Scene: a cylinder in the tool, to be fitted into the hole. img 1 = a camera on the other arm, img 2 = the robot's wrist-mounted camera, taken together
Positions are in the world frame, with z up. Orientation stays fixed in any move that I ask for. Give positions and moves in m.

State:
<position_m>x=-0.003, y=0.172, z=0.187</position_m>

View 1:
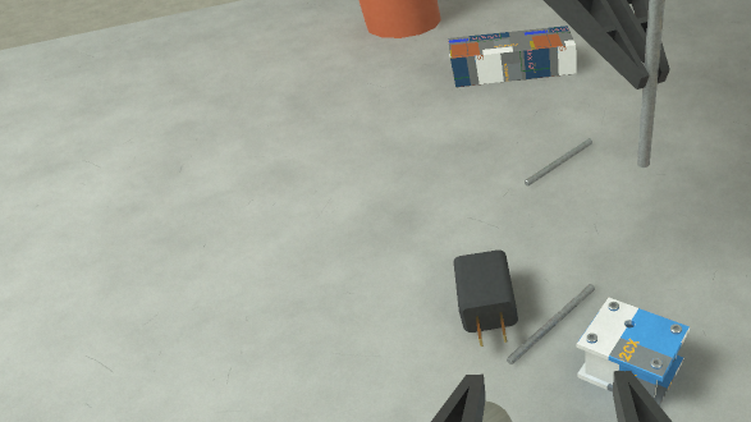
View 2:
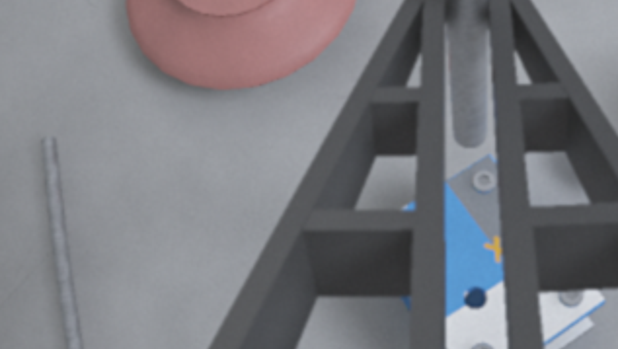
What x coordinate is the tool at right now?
-0.003 m
